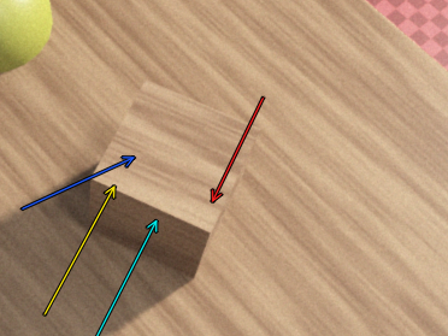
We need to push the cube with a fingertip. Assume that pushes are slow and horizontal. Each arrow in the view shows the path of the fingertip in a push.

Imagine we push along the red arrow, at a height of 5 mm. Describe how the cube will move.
It slides, and turns clockwise by about 25° (seen from above).

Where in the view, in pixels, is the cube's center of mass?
(170, 181)

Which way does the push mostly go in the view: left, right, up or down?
down

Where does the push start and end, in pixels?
From (263, 97) to (212, 200)
